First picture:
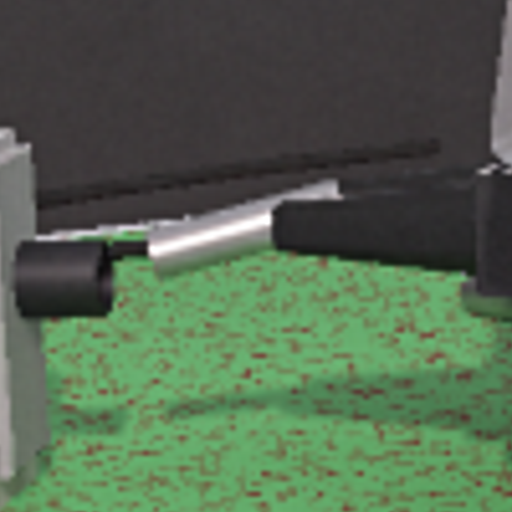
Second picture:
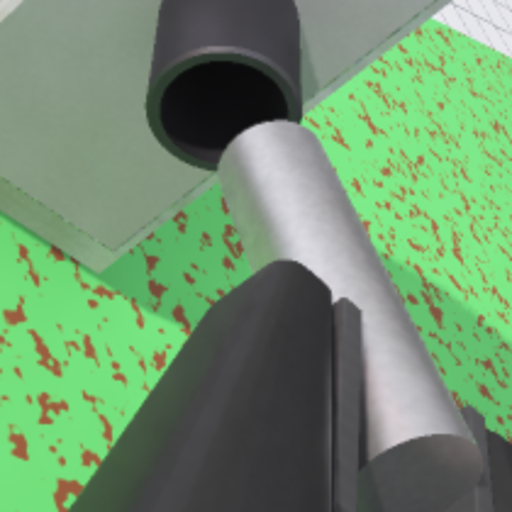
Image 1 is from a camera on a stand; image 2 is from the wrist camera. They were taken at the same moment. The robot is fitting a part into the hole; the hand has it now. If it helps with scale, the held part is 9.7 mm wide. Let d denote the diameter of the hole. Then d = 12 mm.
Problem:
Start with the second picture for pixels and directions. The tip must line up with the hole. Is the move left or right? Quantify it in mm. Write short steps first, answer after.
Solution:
Tip at (271, 167), hole at (224, 114)
Gap along the axis ≈ 8.4 mm
Pushed straight in, it lands at (271, 111)
Its miss has a component of 47.3 px right
Scale that way ≈ 10.73 px/mm
Offset = 47.3 / 10.73 = 4.4 mm
Answer: Left, 4.4 mm
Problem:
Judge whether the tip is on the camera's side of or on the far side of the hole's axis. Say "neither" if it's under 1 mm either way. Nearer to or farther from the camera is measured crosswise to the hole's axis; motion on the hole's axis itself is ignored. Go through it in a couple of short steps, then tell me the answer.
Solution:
The second picture: tip at (271, 167), hole at (224, 114)
The first picture: tip at (153, 255), hole at (106, 278)
Let g be the gap along the axis, d the offset away from the second picture's camera, and s the offset to the right in the second picture
s ≈ 4.4 mm
In the second picture it looks 4.4 mm out along the axis: 0.59 g + 0.81 d - 0.03 s = 4.4
In the first picture it looks 8.7 mm out along the axis: 0.97 g + 0.18 d + 0.14 s = 8.7
Solving: g = 8.4 mm, d = -0.5 mm
Answer: neither
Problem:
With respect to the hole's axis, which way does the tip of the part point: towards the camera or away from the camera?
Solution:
Away
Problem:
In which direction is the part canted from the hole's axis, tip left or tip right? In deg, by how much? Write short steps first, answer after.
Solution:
Tip at (271, 167)
30 mm back along its center line: (382, 415)
If it were straight, that would be at (271, 441)
The difference has a component of 109.8 px right
At about 14.54 px/mm, that's 109.8 / 14.54 = 7.6 mm
Its rear end leans asin(7.6 / 30) = 15° that way, so its tip points left
Answer: Left, 15°
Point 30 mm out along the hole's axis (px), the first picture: (266, 273)
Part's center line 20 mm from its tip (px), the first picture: (257, 227)
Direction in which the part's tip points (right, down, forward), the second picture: [-0.33, -0.59, 0.74]
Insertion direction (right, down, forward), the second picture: [-0.08, -0.64, 0.76]
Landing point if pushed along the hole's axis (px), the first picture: (109, 257)
